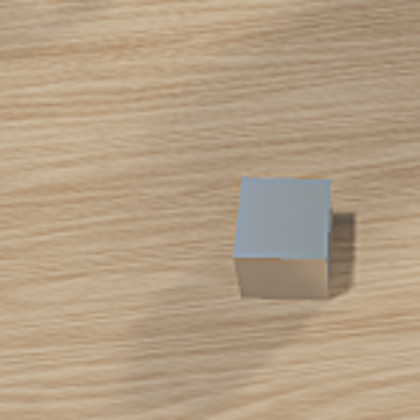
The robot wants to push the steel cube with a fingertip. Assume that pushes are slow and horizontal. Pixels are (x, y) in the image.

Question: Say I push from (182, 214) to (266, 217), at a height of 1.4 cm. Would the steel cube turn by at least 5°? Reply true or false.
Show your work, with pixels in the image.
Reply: In the image, it goes mostly right.
The center of mass is at (285, 239).
The push's line passes above the center of mass.
Pushing right, above the center of mass, turns it clockwise.
Answer: true
